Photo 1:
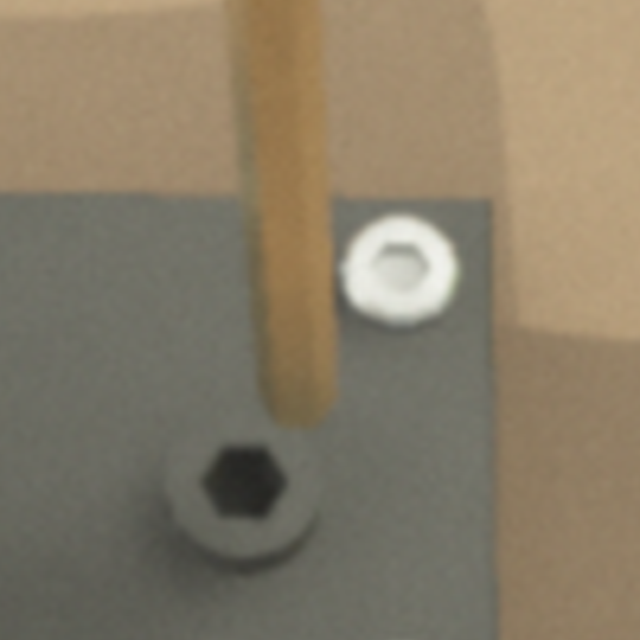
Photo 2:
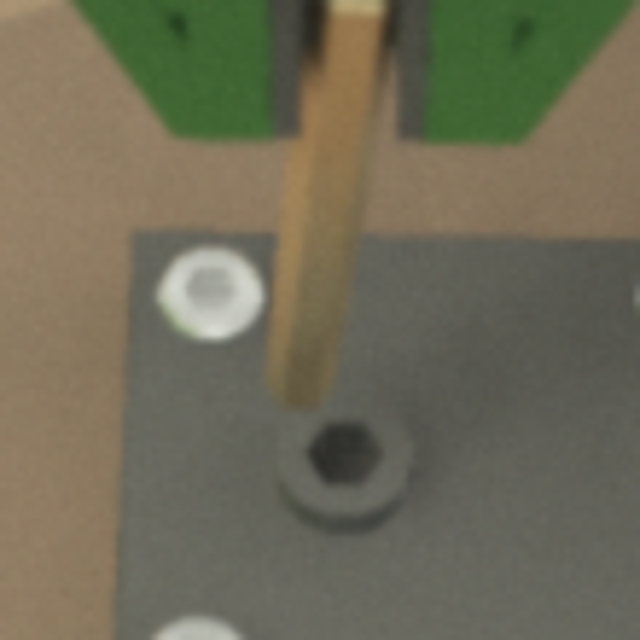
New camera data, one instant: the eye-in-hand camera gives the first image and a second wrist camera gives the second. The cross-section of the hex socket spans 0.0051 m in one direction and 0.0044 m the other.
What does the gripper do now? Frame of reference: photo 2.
Swing the held driver bit's upper end 3° left and 7° away from the camera, pivoting on its leading end. Move the held driver bit 3 mm right and 1 mm away from the camera. Then guide it straight in.
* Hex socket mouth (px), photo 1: (244, 482)
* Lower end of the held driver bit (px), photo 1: (297, 398)
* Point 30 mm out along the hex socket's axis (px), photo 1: (247, 270)
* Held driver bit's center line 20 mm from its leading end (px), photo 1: (285, 198)
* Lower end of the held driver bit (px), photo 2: (299, 382)
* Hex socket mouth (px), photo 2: (344, 453)
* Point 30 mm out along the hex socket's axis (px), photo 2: (348, 231)
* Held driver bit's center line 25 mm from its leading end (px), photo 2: (319, 237)
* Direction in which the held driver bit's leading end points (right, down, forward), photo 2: [-0.08, 0.28, 0.96]
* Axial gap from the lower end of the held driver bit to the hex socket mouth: 12 mm
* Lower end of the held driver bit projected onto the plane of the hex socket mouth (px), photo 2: (300, 460)
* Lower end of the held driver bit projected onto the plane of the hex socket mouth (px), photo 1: (293, 473)
